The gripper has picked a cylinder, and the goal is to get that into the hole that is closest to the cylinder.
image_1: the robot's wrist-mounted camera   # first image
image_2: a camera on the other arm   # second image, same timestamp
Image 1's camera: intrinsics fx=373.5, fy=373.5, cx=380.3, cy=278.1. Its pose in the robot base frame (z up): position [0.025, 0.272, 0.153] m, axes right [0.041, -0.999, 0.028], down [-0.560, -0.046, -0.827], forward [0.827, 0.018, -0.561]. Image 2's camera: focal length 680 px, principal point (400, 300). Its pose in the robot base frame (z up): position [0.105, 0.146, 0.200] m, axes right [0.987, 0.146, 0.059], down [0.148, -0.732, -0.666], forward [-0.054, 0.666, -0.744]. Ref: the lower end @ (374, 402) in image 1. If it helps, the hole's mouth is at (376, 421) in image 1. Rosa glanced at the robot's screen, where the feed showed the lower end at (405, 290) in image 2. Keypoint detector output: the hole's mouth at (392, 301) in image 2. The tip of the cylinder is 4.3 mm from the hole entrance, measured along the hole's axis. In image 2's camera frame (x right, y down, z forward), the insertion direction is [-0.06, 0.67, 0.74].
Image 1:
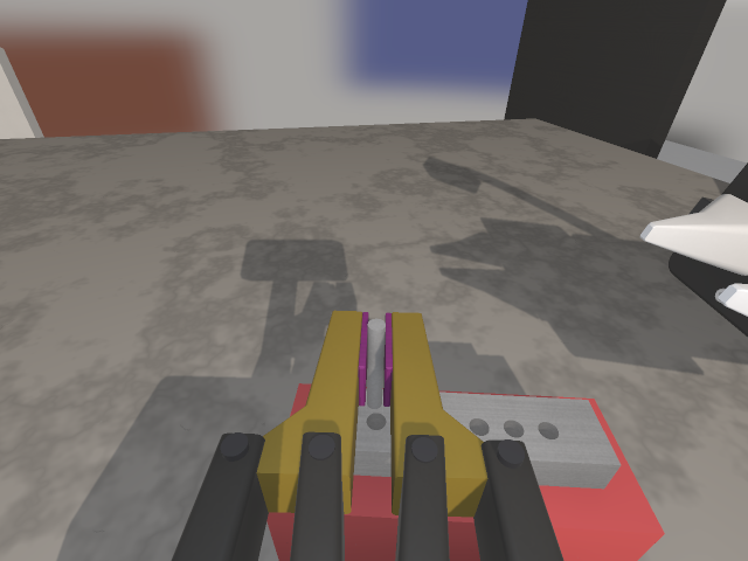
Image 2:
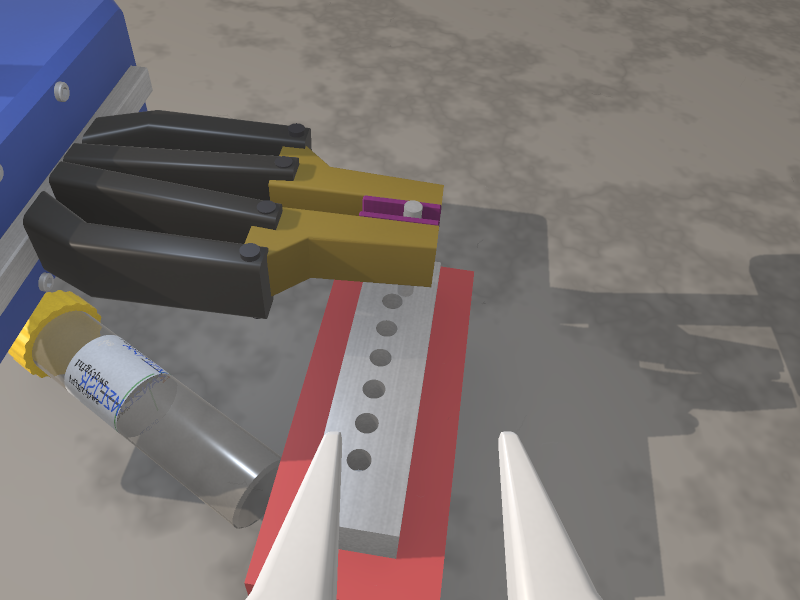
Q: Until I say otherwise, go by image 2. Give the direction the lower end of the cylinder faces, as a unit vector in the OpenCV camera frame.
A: [-0.06, 0.67, 0.74]
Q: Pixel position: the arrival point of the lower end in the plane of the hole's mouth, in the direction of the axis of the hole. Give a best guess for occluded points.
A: (404, 300)
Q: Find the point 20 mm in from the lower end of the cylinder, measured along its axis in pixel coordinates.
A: (410, 238)
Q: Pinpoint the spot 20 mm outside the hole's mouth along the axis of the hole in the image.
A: (396, 250)
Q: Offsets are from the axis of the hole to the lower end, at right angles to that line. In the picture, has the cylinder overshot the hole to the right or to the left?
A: It has overshot to the right.
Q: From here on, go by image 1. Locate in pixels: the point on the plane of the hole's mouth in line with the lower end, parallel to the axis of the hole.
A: (374, 411)
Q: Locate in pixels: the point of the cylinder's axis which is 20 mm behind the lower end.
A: (375, 354)
